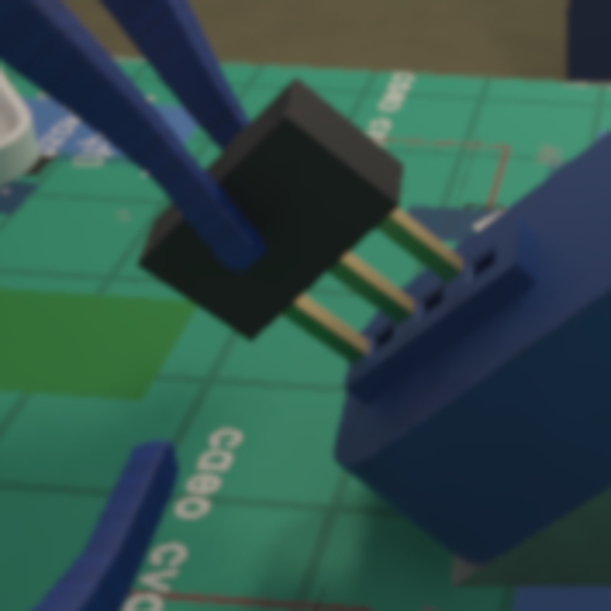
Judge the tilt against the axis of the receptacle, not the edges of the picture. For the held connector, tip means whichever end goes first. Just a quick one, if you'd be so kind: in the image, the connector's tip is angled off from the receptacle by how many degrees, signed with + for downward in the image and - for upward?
-4.6°

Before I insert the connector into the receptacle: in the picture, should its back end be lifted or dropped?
Lifted

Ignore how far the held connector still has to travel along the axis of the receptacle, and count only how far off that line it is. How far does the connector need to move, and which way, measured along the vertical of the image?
4.1 mm toward the top
